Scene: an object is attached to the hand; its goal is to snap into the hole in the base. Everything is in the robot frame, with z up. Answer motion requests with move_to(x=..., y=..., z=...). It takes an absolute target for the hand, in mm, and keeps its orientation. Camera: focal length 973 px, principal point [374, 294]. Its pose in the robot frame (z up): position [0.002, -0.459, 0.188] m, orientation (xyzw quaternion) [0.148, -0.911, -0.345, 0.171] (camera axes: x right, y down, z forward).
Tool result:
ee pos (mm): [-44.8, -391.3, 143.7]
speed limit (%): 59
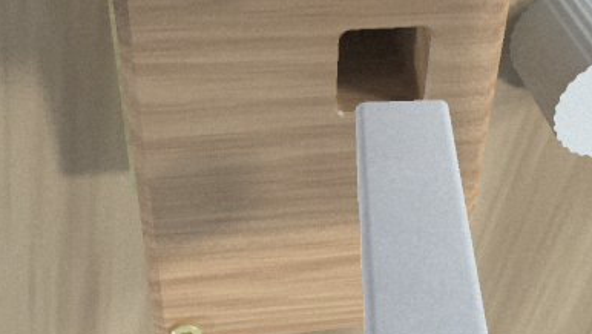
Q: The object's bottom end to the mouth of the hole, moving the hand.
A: move_to(x=-44.0, y=-393.9, z=130.5)
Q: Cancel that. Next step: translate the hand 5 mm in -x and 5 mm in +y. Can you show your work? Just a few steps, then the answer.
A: Now at [-44.8, -391.3, 143.7]
Move by [-5.0, 5.0, 0.0]
x: -44.8 - 5.0 = -49.8
y: -391.3 + 5.0 = -386.3
z: 143.7 + 0.0 = 143.7
So: move_to(x=-49.8, y=-386.3, z=143.7)
